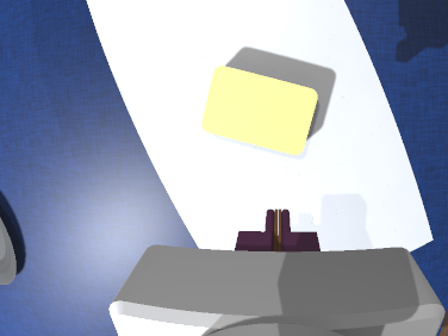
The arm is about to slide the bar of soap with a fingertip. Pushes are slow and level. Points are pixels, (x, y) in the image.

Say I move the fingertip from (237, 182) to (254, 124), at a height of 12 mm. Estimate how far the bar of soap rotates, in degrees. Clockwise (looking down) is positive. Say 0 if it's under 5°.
0
